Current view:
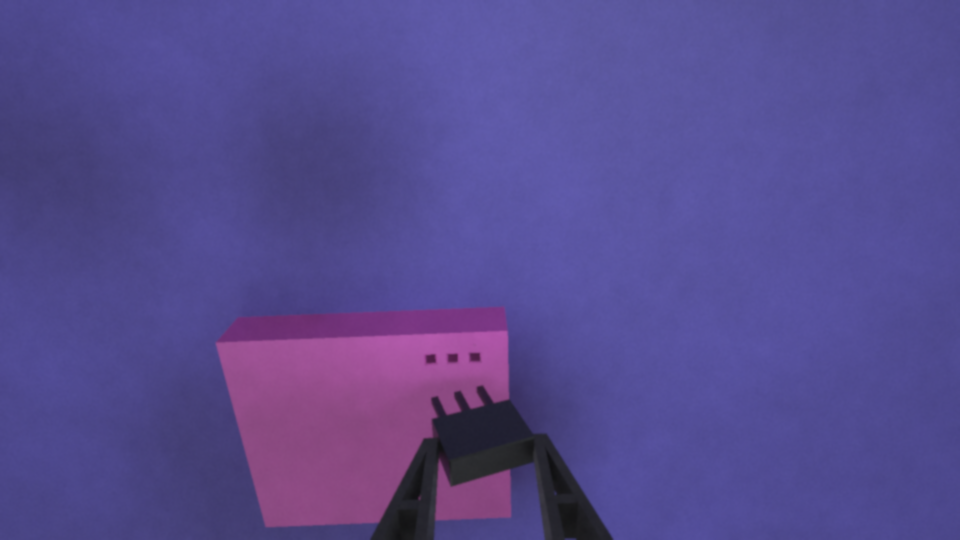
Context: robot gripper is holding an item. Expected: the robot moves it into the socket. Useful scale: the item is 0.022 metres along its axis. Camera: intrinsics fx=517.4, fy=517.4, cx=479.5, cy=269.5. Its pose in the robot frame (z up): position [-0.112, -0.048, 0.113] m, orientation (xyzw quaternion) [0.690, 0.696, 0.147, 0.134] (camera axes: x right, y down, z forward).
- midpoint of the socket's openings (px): x=452, y=358

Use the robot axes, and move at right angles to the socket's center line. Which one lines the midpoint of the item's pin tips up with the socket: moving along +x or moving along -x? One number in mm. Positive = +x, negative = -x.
-3.4
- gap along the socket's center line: 8.6 mm

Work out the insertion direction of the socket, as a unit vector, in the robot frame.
[0.00, 0.00, -1.00]

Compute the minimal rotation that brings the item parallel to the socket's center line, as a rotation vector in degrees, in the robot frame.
[19, 1, 0]

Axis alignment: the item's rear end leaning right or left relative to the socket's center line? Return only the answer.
right

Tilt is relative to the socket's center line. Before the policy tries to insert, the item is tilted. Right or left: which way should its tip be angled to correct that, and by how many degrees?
Right, 19 degrees

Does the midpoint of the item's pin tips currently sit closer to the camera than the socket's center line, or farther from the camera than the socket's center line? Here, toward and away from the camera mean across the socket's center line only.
farther

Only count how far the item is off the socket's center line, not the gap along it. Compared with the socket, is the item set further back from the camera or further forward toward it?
Further back
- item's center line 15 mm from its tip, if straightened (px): x=455, y=442
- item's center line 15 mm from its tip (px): x=481, y=438
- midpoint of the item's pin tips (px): x=457, y=394
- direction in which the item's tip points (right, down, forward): [-0.34, -0.35, 0.87]

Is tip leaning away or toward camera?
away

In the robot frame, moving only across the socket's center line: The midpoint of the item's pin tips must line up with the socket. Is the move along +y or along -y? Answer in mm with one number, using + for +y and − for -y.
-1.2
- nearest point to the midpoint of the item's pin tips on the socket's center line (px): x=451, y=381
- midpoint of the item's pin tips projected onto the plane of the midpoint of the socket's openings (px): x=458, y=371

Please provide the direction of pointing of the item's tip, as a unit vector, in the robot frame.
[0.02, -0.32, -0.95]
